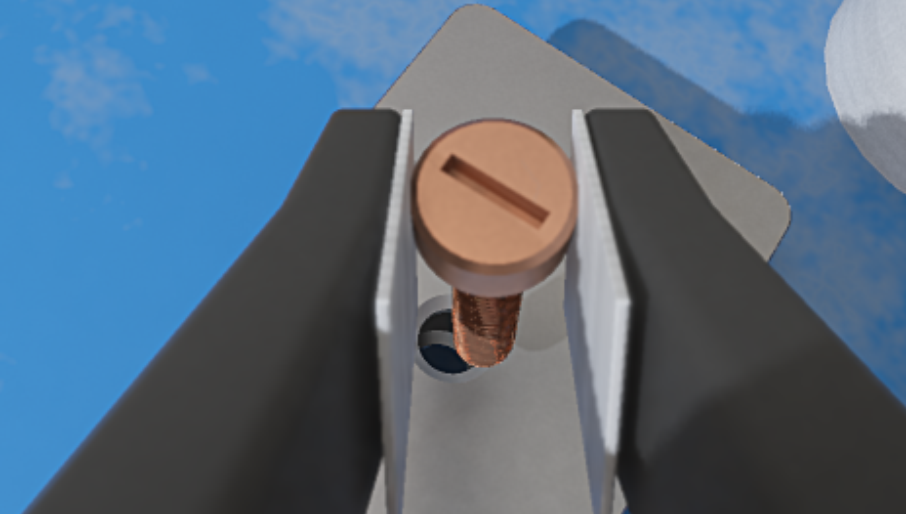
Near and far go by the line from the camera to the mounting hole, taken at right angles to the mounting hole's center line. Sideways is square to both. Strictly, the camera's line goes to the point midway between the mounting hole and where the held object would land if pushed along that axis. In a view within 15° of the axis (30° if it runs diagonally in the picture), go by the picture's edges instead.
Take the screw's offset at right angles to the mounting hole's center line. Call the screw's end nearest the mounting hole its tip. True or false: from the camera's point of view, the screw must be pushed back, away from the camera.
True
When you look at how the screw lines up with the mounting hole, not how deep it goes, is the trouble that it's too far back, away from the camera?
No
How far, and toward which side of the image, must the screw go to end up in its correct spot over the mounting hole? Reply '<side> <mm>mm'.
left 3.8mm
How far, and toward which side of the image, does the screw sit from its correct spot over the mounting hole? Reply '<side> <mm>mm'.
right 3.8mm
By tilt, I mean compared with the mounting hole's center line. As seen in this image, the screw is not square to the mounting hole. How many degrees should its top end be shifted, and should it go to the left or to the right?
6 degrees, to the right
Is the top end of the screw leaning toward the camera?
Yes
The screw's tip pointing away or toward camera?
away
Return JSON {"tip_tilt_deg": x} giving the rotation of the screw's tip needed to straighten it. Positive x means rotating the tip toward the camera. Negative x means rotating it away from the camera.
{"tip_tilt_deg": 6}
